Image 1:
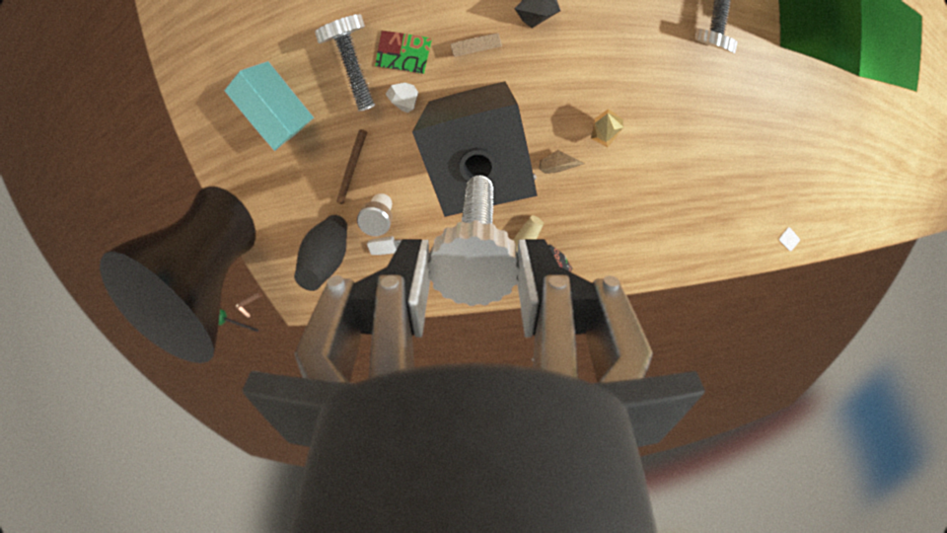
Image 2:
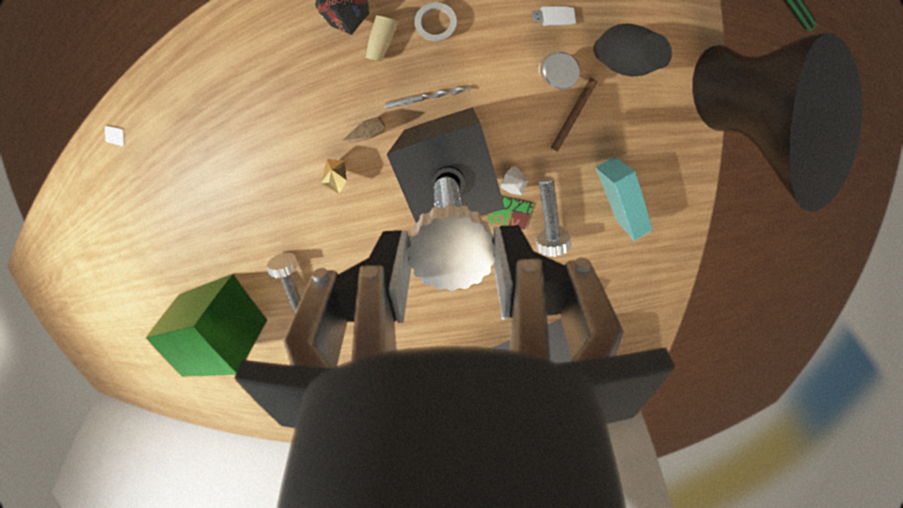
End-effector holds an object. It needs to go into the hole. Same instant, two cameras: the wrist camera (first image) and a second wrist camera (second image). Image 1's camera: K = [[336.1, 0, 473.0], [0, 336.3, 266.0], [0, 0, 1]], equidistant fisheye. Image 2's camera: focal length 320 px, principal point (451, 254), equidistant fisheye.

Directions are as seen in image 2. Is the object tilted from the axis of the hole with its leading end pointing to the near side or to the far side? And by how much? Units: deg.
0°
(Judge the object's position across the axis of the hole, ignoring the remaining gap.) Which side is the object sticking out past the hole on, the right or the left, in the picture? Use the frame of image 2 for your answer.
left
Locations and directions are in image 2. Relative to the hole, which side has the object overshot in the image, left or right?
Left
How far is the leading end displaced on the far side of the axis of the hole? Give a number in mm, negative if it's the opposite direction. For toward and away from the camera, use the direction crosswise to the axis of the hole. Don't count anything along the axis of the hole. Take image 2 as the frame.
-3.3
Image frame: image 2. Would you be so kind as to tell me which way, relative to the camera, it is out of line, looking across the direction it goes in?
Toward the camera
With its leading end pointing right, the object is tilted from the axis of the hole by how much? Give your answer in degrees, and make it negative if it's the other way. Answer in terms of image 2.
-3
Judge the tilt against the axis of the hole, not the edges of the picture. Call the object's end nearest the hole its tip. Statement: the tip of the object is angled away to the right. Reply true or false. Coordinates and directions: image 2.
false
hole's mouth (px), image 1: (477, 167)
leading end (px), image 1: (479, 186)
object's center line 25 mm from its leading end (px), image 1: (477, 216)
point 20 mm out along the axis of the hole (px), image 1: (478, 186)
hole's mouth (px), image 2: (448, 184)
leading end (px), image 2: (446, 188)
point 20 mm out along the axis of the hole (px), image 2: (447, 199)
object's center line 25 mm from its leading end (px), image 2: (448, 210)
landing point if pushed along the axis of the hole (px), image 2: (446, 178)
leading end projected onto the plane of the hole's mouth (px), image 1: (479, 173)
